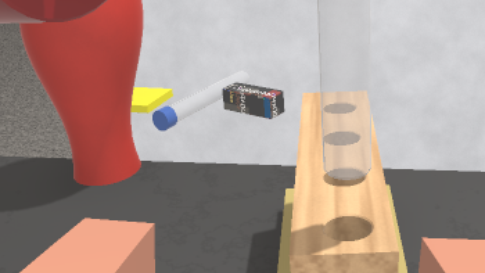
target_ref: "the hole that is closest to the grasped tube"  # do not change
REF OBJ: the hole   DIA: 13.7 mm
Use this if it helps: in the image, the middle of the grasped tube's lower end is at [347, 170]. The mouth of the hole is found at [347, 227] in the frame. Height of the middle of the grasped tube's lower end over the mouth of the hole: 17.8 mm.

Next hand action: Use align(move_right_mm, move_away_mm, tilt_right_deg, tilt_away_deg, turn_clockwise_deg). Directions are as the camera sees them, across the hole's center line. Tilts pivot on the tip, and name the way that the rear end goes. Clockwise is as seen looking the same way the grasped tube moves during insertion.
align(-0.3, 0.1, 0, 0, 0)

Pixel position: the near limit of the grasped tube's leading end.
[347, 179]

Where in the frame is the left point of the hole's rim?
[323, 227]

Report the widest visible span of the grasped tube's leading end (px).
43 px

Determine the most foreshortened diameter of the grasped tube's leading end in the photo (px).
19 px

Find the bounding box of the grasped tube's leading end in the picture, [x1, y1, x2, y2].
[326, 161, 368, 179]

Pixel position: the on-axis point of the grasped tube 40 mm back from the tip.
[344, 21]

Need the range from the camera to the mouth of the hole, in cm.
17.2 cm

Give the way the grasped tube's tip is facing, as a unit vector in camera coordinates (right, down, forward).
[0.01, 0.90, 0.43]

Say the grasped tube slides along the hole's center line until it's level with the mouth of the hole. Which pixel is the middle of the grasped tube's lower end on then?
[348, 227]
